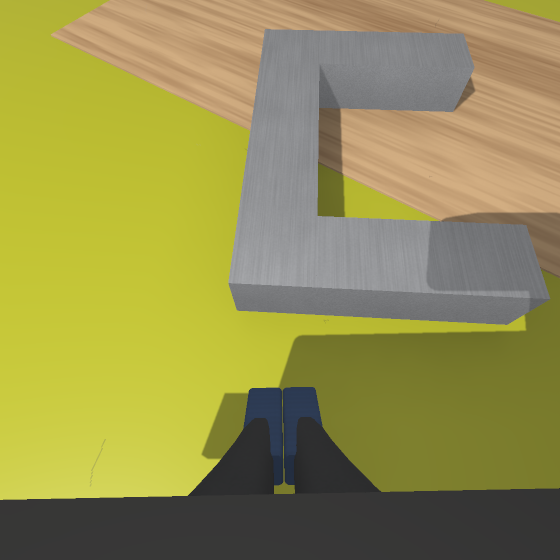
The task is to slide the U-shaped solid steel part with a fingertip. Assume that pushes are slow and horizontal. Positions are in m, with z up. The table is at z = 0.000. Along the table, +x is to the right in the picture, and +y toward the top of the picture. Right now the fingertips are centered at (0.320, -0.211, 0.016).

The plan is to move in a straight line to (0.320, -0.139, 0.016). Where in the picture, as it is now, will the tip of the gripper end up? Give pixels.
(281, 215)

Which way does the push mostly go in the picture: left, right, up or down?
up

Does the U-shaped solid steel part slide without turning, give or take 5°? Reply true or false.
false
